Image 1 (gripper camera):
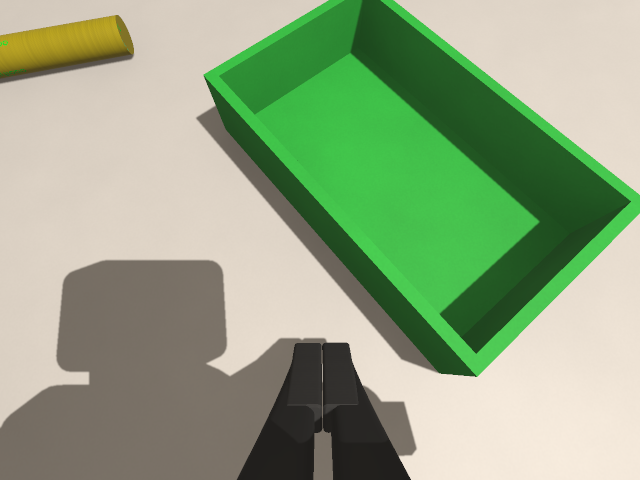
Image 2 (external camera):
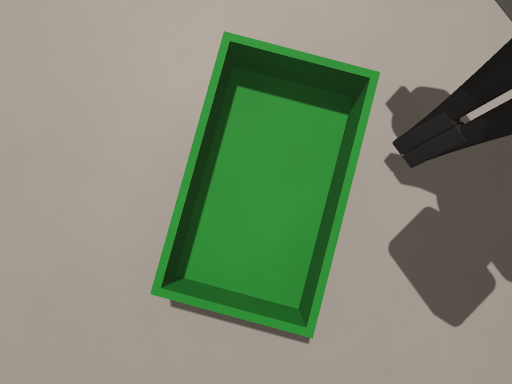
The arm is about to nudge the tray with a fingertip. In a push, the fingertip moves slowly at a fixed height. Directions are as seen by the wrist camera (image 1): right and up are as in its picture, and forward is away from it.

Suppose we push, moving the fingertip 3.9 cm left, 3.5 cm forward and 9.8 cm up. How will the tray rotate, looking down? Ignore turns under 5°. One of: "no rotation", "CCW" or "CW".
CW

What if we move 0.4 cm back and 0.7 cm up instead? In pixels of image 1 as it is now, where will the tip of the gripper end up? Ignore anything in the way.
(322, 332)

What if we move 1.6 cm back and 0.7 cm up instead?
(322, 345)

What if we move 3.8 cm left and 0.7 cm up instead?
(199, 329)

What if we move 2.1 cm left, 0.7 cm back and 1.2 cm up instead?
(249, 320)
